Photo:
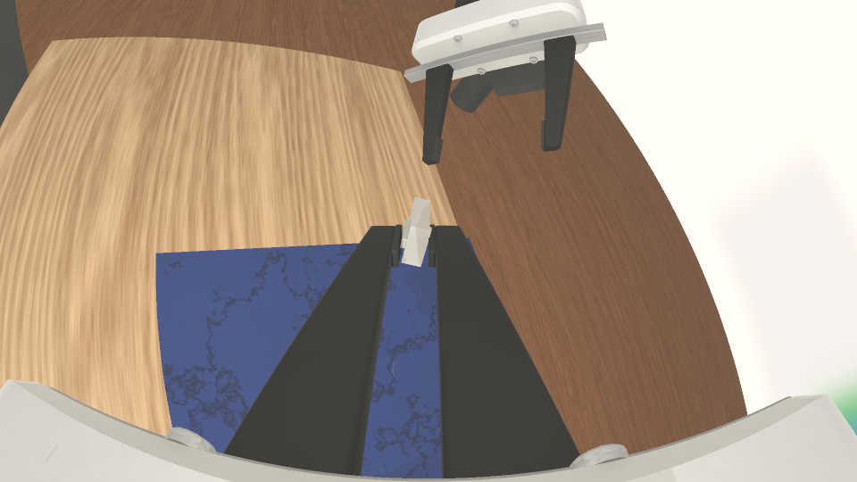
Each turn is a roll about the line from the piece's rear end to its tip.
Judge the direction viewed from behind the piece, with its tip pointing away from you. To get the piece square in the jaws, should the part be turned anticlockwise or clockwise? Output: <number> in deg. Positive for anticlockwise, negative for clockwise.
15
